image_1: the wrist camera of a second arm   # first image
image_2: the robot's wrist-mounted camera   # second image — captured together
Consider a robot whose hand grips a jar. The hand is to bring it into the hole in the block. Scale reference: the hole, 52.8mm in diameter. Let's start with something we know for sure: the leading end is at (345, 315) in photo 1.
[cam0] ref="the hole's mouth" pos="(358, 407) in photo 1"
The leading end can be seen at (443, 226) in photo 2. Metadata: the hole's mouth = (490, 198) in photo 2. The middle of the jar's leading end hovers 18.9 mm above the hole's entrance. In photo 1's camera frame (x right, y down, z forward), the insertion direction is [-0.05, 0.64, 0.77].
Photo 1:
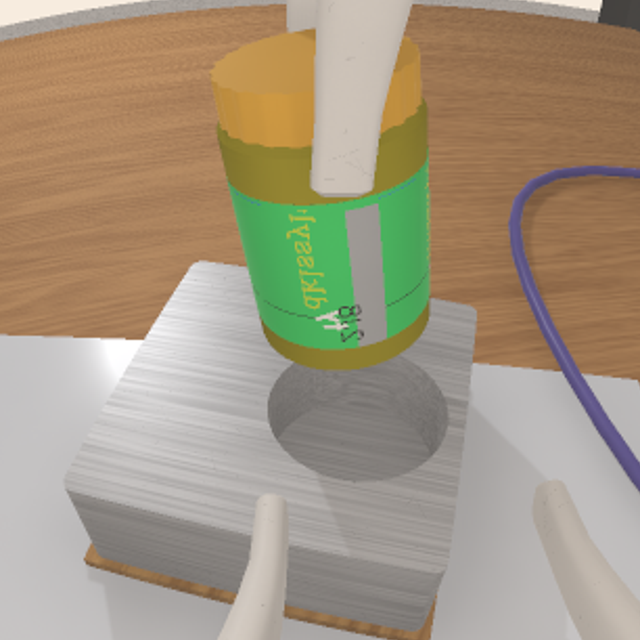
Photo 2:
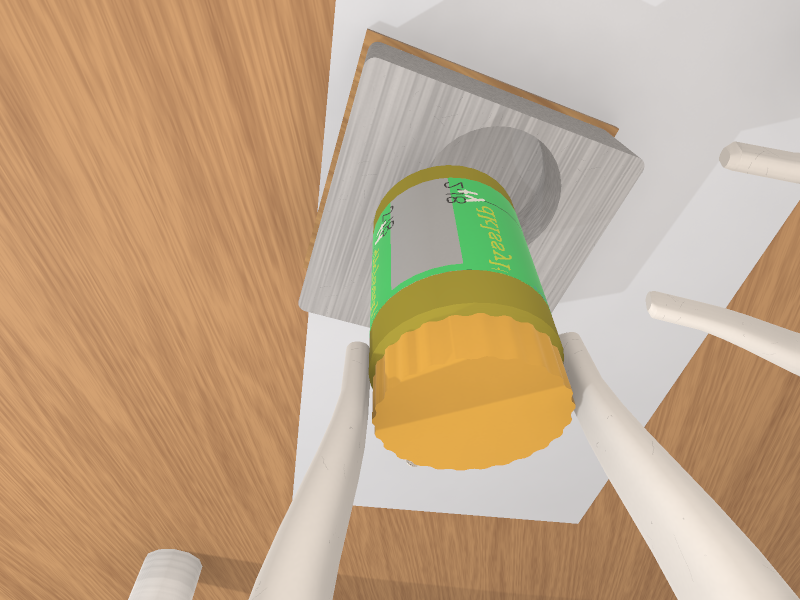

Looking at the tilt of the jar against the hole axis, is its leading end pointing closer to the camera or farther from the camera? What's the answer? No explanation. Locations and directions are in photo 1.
Farther
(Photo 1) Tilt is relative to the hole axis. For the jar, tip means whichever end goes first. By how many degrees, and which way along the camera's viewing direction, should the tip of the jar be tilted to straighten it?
2° toward the camera
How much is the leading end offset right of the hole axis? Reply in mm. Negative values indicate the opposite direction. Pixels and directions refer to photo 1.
-5.9
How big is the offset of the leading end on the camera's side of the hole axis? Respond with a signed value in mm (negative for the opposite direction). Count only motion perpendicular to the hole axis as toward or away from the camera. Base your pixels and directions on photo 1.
-18.2
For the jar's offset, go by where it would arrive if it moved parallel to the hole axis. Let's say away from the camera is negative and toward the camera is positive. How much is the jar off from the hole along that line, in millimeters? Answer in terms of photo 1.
-18.2 mm
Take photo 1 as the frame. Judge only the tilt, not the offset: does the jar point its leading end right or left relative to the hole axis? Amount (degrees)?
Right, 8°
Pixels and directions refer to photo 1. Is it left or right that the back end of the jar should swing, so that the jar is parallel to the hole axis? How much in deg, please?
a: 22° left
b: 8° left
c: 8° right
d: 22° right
c
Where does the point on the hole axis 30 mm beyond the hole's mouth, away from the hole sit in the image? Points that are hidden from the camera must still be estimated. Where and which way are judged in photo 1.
(366, 328)
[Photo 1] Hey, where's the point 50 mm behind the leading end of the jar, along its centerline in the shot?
(326, 160)
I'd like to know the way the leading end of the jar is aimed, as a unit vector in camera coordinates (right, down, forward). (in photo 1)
[0.09, 0.61, 0.78]
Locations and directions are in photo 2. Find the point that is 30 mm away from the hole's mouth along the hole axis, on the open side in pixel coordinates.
(505, 235)
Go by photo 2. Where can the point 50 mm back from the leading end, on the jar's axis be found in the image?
(459, 333)
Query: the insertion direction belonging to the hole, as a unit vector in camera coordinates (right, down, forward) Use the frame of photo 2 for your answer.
[-0.03, -0.57, 0.82]
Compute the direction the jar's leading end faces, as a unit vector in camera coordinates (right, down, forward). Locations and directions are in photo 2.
[-0.03, -0.69, 0.73]
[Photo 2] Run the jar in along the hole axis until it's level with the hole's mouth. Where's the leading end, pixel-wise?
(439, 204)
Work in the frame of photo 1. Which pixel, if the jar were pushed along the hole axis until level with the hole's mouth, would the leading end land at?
(342, 362)
